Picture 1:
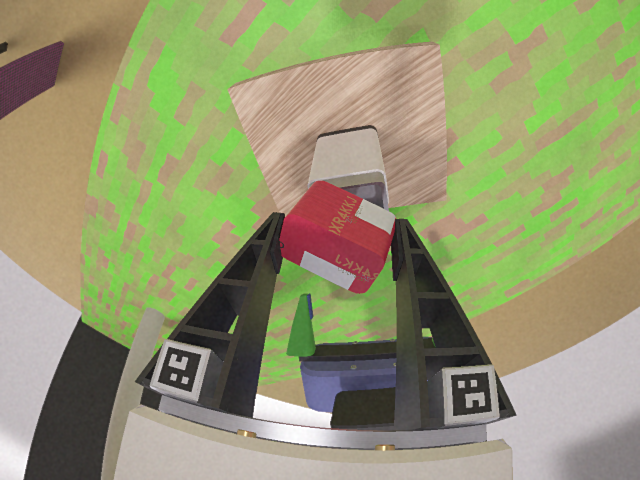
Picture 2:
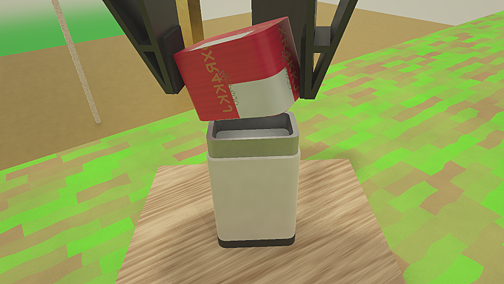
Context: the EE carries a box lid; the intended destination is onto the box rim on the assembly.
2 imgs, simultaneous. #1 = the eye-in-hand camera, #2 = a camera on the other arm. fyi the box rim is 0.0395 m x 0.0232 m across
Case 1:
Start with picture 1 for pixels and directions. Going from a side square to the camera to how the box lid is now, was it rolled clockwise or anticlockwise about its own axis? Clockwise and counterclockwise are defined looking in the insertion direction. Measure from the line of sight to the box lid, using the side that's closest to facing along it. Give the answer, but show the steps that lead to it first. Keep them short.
Across its leading end, its midline runs from [308, 198] to [388, 237]
Square to the camera, that would run from [308, 196] to [387, 238]
So it's rolled about 3° anticlockwise
Answer: anticlockwise

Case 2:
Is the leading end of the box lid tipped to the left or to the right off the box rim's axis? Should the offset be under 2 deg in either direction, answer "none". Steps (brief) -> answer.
Leading end at [348, 217]
20 mm back along its center line: [334, 243]
If it were straight, that would be at [348, 247]
The difference has a component of 13.2 px to the left
At about 2.31 px/mm, that's 13.2 / 2.31 = 5.7 mm
Its back end leans asin(5.7 / 20) = 17° that way, so its leading end points to the right
Answer: right

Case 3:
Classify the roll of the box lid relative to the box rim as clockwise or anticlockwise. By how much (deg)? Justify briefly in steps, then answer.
Across its leading end, its midline runs from [308, 198] to [388, 237]
Matched to the box rim, that would run from [308, 216] to [392, 218]
So it's rolled about 29° clockwise
Answer: 29 deg clockwise

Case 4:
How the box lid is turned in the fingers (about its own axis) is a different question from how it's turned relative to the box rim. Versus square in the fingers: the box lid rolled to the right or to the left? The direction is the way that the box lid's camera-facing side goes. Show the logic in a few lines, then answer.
Across its leading end, its midline runs from [308, 198] to [388, 237]
Square in the fingers, that would run from [307, 208] to [392, 227]
So it's rolled about 17° to the right
Answer: right

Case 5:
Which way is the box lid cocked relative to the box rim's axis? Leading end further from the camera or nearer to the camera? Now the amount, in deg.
5 deg further

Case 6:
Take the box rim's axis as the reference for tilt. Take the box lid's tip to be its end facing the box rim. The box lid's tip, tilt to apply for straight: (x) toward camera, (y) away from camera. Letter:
x
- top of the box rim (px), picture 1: [349, 205]
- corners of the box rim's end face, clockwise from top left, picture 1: [305, 193], [384, 180], [389, 216], [317, 226]
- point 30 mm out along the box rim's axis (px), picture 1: [348, 247]
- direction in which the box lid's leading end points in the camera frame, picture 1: [0.36, -0.60, 0.72]
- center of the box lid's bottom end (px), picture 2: [251, 104]
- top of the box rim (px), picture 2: [252, 124]
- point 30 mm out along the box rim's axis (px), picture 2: [249, 58]
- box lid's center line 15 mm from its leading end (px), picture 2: [240, 71]
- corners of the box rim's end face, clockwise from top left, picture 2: [210, 113], [293, 110], [300, 137], [205, 140]
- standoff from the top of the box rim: 9.9 mm
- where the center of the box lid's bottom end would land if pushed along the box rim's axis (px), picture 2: [251, 124]
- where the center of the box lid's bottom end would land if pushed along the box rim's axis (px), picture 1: [348, 204]
